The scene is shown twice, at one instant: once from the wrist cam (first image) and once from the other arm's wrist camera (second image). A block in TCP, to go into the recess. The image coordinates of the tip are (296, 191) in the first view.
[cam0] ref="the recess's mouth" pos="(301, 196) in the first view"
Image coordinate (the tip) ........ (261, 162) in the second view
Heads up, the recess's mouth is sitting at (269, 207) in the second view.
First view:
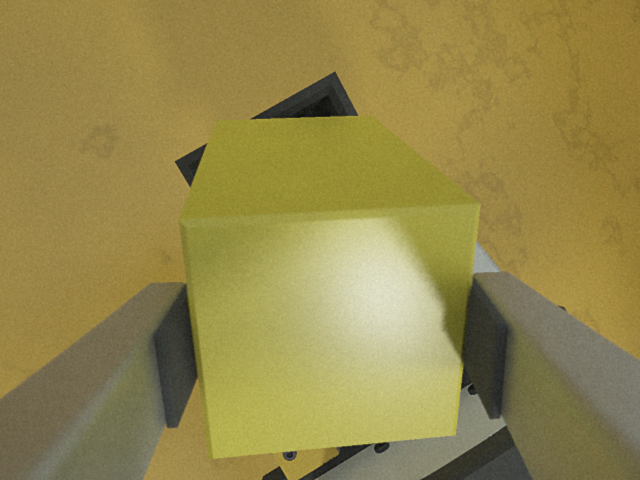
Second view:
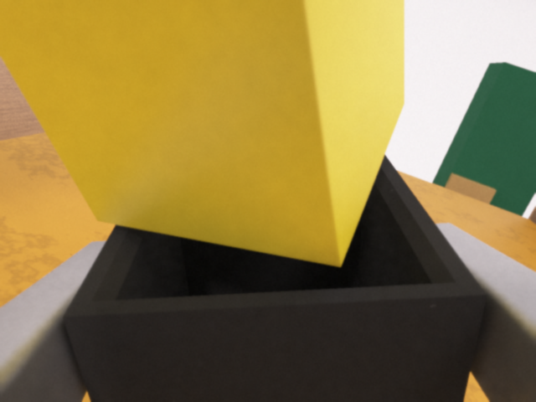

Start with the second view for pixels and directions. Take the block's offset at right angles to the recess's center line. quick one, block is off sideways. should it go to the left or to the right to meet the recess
to the right
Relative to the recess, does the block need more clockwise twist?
No.
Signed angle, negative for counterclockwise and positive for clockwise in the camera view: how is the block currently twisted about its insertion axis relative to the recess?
27°
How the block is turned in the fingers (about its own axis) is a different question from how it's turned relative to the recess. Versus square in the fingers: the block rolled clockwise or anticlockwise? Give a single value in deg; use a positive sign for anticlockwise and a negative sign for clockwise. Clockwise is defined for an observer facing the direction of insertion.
-1
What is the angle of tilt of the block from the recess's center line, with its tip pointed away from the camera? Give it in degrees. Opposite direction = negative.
12
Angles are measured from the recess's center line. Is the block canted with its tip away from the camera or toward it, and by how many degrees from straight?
Tip away from the camera, 12°
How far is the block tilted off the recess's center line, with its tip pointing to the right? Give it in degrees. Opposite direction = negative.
9
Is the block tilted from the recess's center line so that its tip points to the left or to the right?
right
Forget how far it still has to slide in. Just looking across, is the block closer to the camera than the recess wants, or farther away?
farther away
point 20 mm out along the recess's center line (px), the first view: (309, 199)
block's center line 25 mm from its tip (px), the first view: (304, 222)
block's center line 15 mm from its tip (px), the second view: (242, 85)
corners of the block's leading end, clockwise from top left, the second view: (219, 104), (398, 110), (336, 265), (107, 222)
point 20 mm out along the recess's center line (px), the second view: (263, 97)
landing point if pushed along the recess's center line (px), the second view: (264, 201)
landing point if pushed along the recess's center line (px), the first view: (294, 190)
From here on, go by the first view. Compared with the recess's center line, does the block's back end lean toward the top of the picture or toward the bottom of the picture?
down
